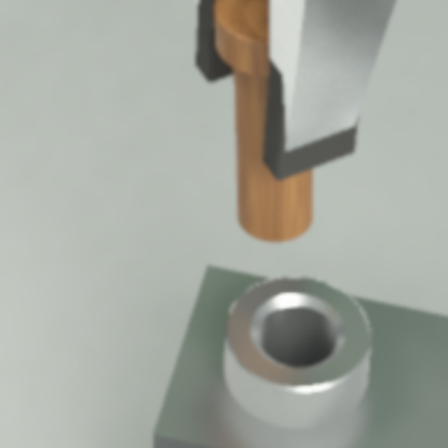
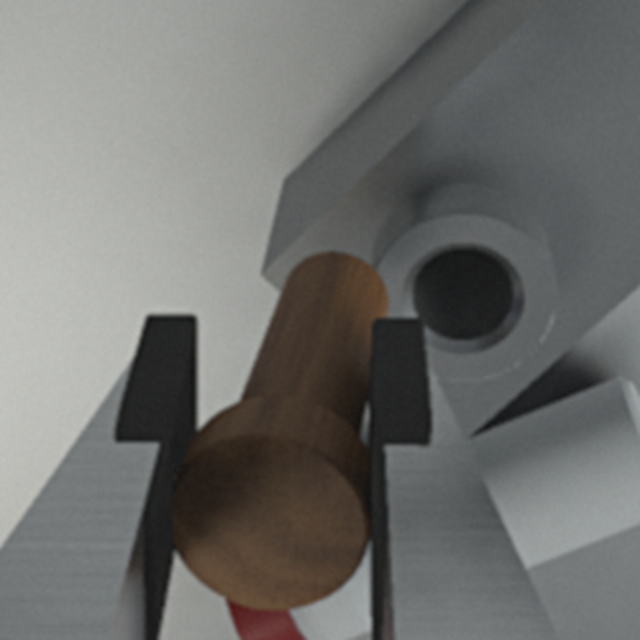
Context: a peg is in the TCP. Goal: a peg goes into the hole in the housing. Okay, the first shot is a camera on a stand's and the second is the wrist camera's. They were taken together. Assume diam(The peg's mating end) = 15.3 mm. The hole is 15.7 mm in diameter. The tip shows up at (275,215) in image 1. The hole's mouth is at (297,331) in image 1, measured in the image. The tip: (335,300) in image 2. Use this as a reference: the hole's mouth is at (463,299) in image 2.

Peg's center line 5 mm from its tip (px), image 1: (274,196)
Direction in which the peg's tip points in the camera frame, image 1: [0.06, 0.86, 0.51]
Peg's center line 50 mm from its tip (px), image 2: (273,506)
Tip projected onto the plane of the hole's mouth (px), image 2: (339,263)
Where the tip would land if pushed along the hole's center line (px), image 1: (273,257)

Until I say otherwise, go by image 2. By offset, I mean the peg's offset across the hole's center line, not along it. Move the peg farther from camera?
Yes

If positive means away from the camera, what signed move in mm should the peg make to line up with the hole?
+5.3 mm

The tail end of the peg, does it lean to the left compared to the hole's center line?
Yes

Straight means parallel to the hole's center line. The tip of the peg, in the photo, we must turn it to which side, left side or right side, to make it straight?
left

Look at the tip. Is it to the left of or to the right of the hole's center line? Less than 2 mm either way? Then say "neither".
Left
